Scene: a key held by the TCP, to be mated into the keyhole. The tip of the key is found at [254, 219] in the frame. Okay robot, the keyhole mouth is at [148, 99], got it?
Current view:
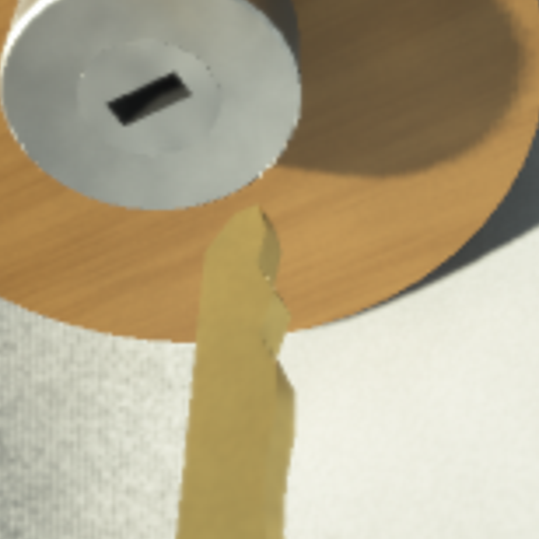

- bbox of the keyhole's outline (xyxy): [105, 70, 193, 126]
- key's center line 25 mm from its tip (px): [237, 520]
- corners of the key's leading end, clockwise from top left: [234, 213], [258, 204], [274, 226], [251, 235]
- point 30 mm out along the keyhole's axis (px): [112, 379]
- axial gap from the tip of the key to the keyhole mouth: 0.0160 m
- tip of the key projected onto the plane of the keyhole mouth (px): [255, 89]
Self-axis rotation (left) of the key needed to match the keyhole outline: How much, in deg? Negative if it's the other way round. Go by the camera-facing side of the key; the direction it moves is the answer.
1
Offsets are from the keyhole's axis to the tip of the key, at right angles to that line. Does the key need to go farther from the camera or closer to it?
Farther from the camera, by 1.9 mm.
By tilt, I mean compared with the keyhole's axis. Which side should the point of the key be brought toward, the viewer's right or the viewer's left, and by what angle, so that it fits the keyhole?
The viewer's left, 2°
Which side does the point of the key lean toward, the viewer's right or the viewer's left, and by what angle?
The viewer's right, 2°
